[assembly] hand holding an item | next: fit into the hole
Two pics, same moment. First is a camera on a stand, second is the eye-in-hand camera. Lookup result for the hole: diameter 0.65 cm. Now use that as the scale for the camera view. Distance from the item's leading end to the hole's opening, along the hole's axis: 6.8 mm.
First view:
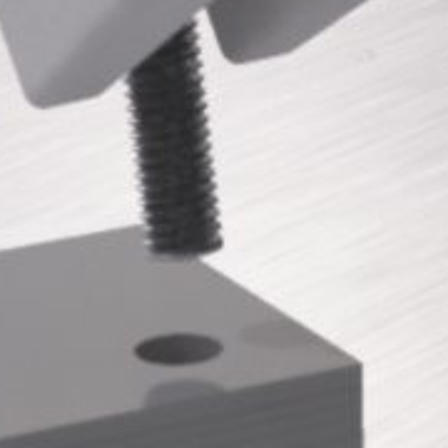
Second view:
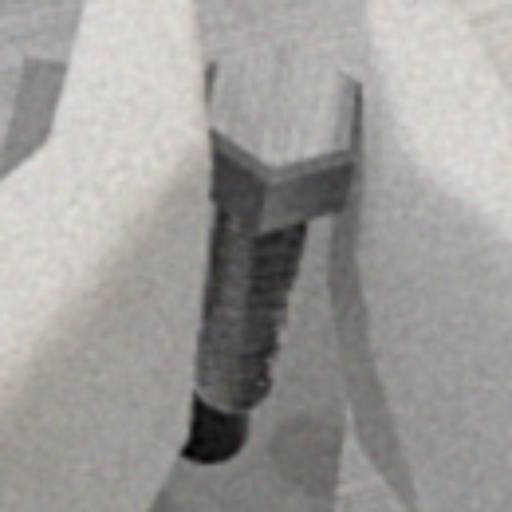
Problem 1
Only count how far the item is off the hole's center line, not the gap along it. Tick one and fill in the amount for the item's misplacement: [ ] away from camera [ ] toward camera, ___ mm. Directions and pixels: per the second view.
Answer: Away from camera, 1 mm

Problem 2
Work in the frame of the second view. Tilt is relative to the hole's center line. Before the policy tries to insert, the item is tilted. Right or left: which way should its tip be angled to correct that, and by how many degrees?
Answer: Left, 2 degrees

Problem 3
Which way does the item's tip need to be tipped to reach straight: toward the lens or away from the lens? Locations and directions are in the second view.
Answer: Away from the lens, by 8°.

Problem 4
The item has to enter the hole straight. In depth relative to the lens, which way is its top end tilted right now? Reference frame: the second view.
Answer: Away from the lens

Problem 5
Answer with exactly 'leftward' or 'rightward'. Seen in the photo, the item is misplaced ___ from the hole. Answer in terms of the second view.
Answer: rightward
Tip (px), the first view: (184, 252)
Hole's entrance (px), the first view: (178, 349)
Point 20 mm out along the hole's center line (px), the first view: (169, 77)
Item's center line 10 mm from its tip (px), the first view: (167, 113)
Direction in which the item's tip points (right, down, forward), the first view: [0.14, 0.94, 0.30]
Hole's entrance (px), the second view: (206, 422)
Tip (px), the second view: (232, 377)
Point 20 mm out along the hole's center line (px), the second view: (234, 308)
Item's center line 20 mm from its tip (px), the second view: (263, 210)
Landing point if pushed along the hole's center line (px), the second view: (223, 413)
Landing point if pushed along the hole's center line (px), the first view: (187, 342)
